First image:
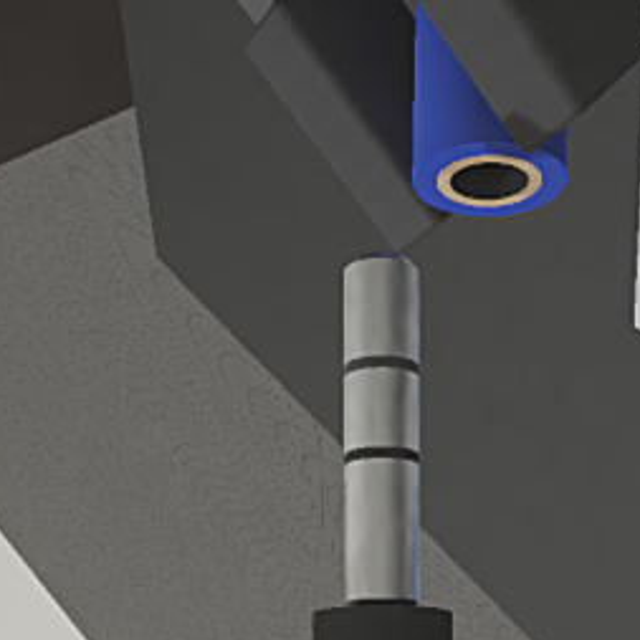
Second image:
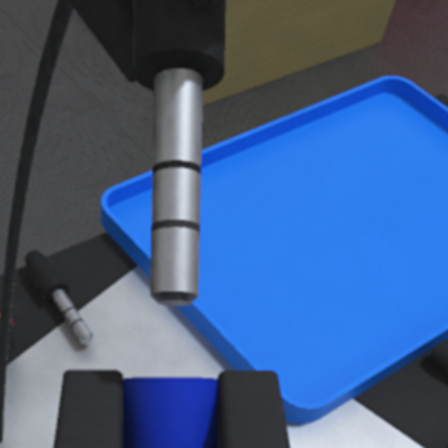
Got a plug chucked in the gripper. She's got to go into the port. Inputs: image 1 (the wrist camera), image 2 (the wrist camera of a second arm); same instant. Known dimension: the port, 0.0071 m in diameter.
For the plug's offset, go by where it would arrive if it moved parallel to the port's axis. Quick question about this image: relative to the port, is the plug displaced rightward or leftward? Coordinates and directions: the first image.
It's displaced leftward.
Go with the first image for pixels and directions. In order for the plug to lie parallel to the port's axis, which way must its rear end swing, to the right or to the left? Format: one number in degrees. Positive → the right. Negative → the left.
-1
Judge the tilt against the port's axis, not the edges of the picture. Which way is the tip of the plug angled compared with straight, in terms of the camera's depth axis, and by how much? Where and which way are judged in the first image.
Toward the camera, 2°
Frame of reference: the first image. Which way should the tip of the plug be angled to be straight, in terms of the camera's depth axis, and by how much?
Away from the camera, 2°
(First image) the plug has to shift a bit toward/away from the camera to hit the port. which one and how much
away, 5 mm
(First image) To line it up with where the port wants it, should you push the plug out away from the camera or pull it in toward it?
Push out
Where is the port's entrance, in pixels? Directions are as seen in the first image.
[489, 181]
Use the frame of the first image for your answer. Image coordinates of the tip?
[381, 261]
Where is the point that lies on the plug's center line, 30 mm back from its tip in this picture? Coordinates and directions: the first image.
[382, 613]
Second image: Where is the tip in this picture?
[174, 303]
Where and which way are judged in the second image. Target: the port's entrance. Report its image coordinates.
[170, 379]
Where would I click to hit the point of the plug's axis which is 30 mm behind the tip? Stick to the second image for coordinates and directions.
[178, 73]
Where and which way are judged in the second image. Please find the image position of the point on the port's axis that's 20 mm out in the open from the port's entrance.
[171, 240]
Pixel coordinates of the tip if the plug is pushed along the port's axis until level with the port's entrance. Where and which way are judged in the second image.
[173, 375]
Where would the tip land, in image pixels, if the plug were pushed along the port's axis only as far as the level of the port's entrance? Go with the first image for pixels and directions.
[383, 152]
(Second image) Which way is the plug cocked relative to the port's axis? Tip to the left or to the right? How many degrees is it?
Left, 1°
